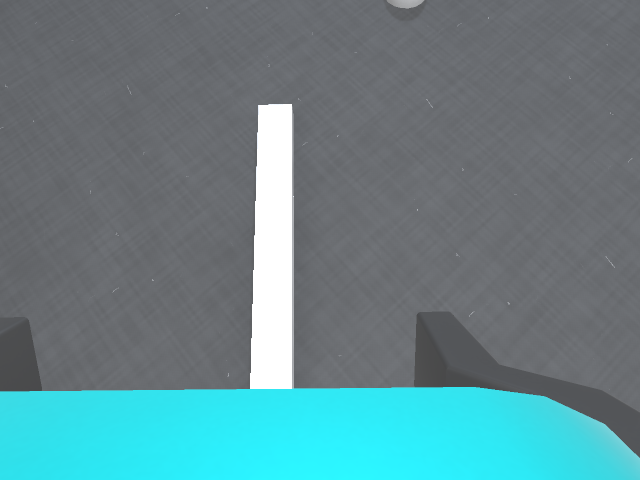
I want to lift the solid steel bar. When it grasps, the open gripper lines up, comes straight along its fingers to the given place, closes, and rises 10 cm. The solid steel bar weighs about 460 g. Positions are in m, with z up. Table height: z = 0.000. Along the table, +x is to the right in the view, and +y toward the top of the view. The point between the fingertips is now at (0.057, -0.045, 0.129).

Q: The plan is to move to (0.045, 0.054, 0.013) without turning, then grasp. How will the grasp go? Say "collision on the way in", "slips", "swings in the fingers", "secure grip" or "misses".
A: secure grip

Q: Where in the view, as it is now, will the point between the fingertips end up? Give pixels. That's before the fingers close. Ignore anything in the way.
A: (261, 196)

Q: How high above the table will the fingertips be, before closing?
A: 0.013 m

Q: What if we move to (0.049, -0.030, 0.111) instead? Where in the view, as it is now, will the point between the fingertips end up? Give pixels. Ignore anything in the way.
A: (216, 308)

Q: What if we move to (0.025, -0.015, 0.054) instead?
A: (202, 293)

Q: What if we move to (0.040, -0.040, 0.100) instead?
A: (197, 342)

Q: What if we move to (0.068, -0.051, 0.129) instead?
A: (261, 376)

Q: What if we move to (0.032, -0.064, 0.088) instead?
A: (180, 409)

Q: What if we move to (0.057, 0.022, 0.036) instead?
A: (274, 232)

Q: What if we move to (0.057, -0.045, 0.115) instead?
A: (234, 354)

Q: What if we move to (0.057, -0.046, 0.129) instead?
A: (223, 357)
